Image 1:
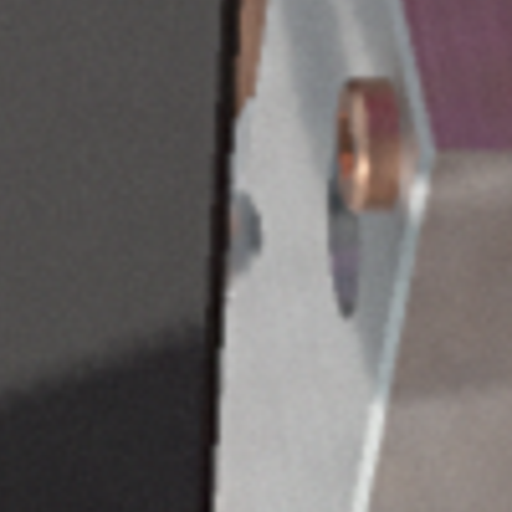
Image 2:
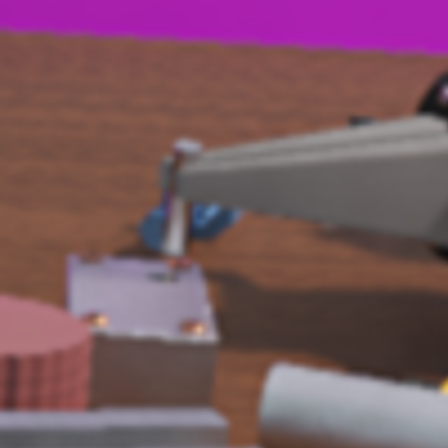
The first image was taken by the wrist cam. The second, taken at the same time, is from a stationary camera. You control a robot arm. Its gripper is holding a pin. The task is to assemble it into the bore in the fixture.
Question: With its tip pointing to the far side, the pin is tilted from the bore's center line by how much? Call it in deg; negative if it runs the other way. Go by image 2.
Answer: 6.5
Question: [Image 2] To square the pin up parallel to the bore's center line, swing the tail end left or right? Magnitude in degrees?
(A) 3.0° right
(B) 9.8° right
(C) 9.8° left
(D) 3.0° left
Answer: D
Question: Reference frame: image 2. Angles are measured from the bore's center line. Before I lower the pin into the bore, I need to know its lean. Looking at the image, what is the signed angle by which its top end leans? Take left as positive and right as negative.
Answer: -3.0°
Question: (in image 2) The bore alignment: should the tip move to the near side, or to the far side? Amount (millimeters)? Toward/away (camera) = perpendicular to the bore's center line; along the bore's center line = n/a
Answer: Near side, 3.5 mm
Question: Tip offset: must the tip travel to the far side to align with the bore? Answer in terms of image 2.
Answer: No
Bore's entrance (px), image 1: [343, 230]
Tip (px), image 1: [260, 227]
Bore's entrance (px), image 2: [162, 277]
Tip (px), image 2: [173, 257]
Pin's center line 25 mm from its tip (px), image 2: [186, 162]
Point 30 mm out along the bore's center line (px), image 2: [171, 159]
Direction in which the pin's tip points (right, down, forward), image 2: [-0.11, 0.96, 0.25]
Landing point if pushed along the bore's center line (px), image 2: [172, 275]
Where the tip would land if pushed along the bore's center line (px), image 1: [359, 226]
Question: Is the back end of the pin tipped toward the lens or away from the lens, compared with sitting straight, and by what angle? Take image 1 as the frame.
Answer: Away from the lens, 3.3°
